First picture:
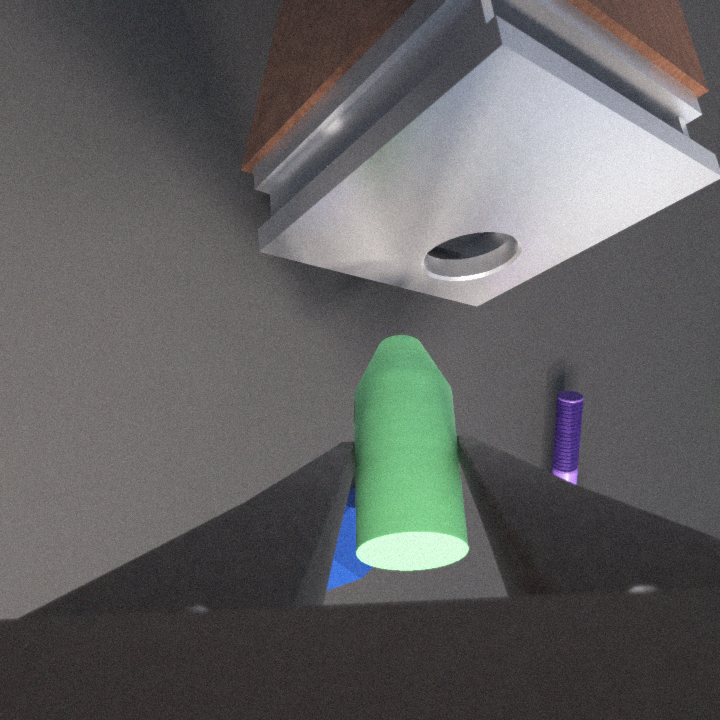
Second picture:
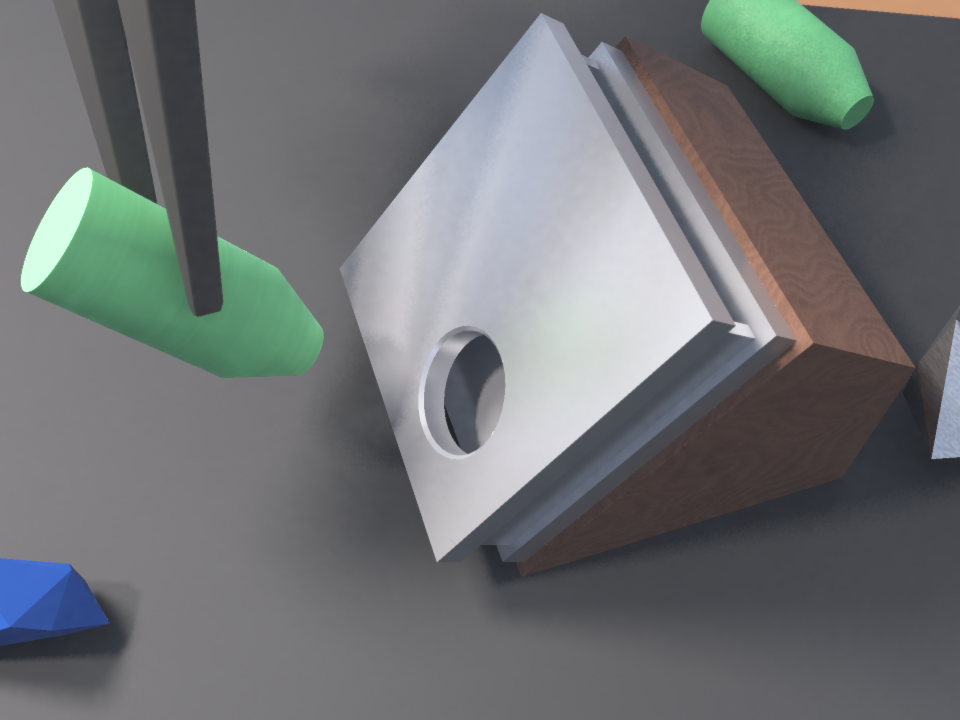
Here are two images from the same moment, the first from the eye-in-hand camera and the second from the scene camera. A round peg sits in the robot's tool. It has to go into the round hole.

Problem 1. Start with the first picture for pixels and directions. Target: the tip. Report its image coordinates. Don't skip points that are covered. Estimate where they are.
[399, 348]
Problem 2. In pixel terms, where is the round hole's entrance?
[471, 258]
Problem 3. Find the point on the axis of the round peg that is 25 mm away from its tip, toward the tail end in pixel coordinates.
[405, 435]
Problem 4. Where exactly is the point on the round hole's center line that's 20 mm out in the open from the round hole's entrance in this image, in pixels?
[484, 327]
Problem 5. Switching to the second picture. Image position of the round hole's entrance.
[459, 392]
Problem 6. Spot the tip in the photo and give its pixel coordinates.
[306, 349]
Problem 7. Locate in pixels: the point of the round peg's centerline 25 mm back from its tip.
[198, 297]
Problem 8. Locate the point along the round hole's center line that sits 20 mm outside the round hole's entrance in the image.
[378, 381]
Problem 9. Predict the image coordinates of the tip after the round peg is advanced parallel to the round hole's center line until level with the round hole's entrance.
[398, 363]
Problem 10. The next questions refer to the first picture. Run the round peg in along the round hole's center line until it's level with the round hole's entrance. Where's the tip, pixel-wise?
[388, 266]
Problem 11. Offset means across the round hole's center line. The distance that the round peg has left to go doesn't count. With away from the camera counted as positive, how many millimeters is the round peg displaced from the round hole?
-4 mm
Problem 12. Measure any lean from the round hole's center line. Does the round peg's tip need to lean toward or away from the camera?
It needs to lean toward the camera.
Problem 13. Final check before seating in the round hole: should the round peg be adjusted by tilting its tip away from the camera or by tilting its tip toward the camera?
It should be adjusted by tilting its tip 15° toward the camera.
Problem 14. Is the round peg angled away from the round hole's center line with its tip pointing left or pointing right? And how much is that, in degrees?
3 deg right
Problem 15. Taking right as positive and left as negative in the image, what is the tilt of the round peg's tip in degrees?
3°
